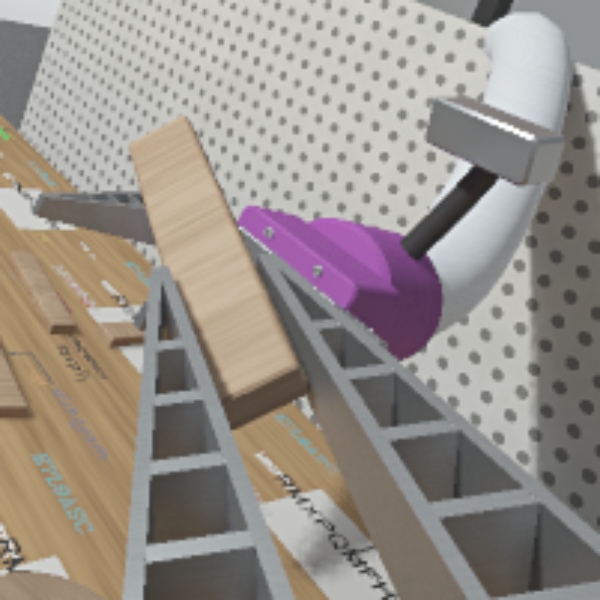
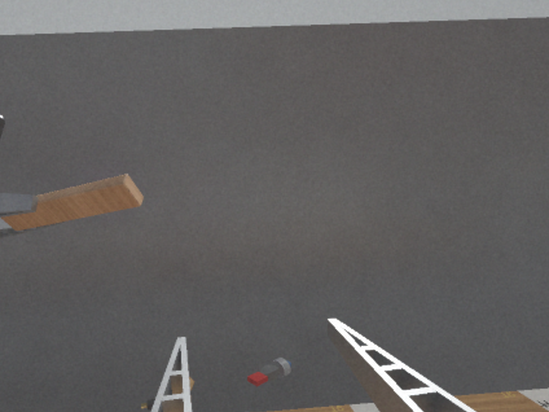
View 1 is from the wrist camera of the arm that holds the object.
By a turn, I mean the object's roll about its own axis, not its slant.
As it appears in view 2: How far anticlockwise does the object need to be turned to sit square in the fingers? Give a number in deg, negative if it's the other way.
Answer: 25
